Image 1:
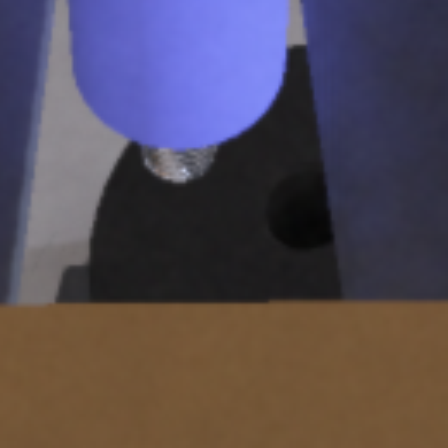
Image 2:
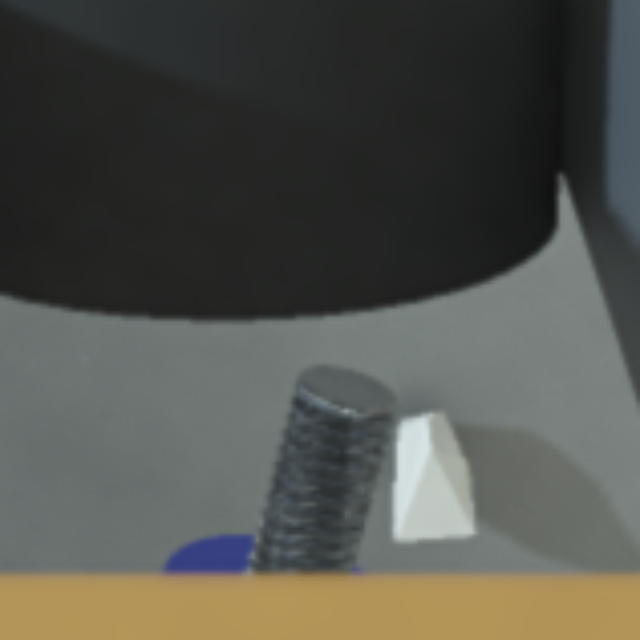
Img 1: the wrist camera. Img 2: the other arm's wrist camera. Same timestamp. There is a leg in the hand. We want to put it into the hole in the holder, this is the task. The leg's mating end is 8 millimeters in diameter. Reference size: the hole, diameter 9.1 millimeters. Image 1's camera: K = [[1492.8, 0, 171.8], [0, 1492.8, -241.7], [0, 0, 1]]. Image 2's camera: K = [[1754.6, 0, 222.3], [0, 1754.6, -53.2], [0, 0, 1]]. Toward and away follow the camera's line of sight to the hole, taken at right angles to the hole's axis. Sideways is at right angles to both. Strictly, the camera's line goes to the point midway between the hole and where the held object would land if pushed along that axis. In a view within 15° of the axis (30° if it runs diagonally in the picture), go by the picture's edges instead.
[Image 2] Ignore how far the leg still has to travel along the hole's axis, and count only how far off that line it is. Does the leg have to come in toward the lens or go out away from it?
in
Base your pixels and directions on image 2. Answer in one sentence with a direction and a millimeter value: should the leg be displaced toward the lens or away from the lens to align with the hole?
It should be displaced 0.9 mm toward the lens.
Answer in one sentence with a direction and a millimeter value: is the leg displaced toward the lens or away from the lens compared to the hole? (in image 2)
It is displaced 0.9 mm away from the lens.
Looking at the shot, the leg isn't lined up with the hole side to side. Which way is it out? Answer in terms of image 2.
Right
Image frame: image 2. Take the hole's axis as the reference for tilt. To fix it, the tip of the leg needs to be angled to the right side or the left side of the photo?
It needs to be angled to the left side.
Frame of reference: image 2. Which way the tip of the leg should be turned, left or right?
It should be turned to the left.
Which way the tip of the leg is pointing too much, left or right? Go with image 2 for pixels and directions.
It points too much to the right.
